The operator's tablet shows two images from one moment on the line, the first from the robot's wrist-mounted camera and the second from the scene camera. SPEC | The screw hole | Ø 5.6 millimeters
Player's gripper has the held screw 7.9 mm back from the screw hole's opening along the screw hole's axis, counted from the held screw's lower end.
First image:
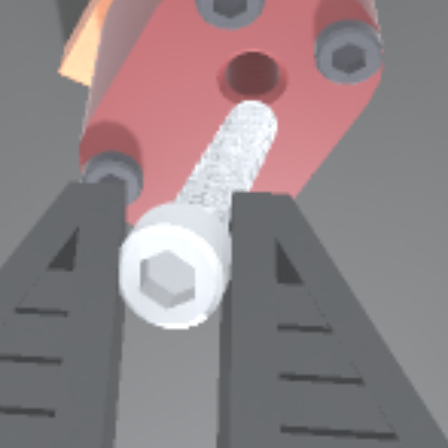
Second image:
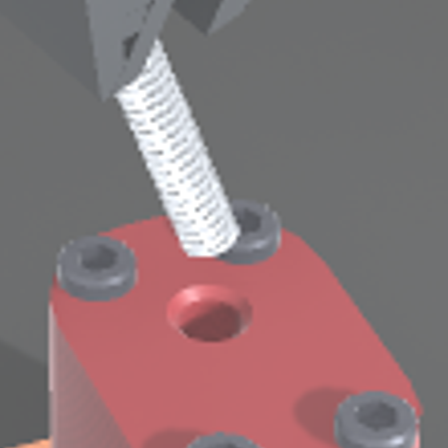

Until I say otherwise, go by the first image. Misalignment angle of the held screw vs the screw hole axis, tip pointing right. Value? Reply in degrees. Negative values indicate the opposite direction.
10
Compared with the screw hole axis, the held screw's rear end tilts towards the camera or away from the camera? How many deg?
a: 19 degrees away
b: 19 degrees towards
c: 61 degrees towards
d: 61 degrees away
b
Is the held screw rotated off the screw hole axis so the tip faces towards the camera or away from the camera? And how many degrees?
19 degrees away
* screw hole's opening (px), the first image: (252, 79)
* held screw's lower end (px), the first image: (252, 123)
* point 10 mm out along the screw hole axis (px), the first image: (253, 137)
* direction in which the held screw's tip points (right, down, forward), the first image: [0.27, -0.26, 0.93]
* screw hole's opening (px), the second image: (210, 313)
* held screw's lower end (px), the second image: (211, 240)
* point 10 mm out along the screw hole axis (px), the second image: (214, 220)
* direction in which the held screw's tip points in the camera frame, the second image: [0.31, 0.71, 0.63]
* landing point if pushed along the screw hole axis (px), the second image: (208, 313)
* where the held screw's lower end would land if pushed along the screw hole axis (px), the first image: (251, 78)
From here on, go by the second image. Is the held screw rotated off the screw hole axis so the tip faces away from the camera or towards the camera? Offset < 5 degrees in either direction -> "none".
none
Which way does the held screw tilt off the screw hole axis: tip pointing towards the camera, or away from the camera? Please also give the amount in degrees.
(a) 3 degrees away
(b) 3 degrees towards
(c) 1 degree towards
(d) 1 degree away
b
